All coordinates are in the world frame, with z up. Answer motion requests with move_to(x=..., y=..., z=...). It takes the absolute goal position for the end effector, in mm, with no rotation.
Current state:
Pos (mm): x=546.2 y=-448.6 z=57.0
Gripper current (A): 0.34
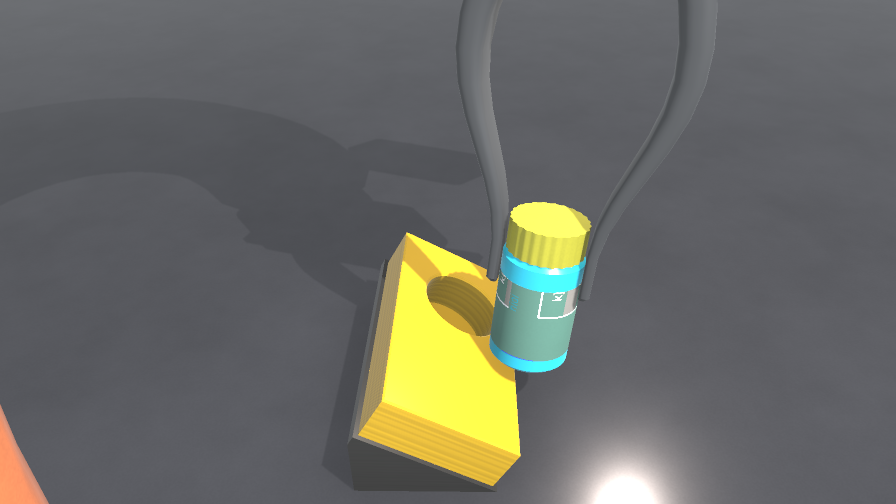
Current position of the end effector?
x=546.2 y=-448.6 z=57.0
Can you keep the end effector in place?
move_to(x=546.2, y=-448.6, z=57.0)
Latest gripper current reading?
0.34 A
